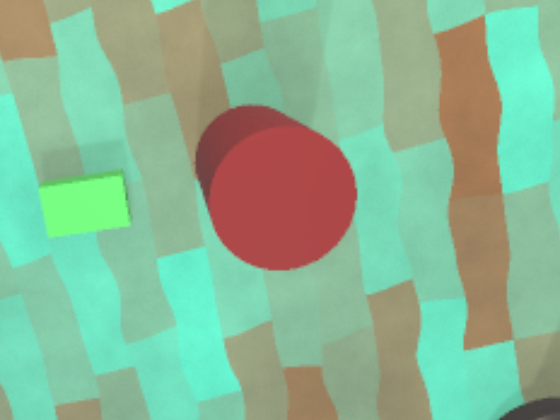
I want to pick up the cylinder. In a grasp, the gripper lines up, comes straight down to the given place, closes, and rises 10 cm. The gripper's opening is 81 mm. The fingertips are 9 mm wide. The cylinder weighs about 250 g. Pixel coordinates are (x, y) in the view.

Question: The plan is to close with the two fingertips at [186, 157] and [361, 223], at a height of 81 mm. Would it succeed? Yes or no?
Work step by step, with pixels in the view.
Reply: Way in: clear.
The fingers overlap it by 19 mm from their tips.
Width at the pads: 58 mm
Once gripped, the pads press on it head-on.
Weight: about 250 g
Center of mass: [264, 177], 0 mm horizontally from the middle of where it's gripped
The pads can hold that.
Answer: Yes
